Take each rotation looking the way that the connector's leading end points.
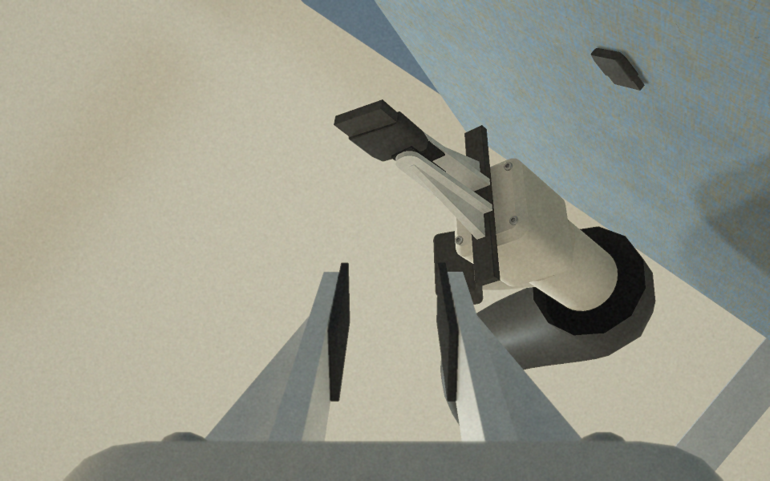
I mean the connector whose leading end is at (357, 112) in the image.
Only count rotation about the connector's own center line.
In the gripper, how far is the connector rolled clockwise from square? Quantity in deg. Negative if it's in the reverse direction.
-9.4
